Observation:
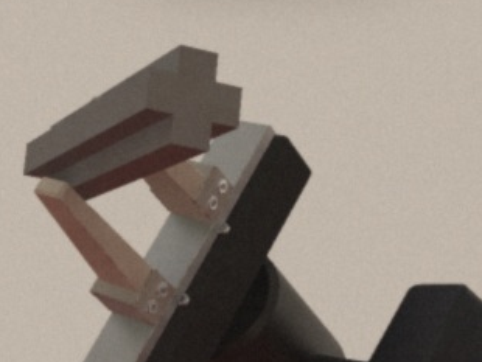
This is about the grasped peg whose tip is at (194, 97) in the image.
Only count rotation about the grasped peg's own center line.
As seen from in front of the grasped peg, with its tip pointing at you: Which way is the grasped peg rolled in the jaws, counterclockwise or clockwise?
Counterclockwise

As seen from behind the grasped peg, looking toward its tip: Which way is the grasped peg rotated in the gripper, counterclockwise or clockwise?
Clockwise

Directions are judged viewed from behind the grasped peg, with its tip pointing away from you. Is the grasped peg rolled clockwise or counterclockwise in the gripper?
Clockwise
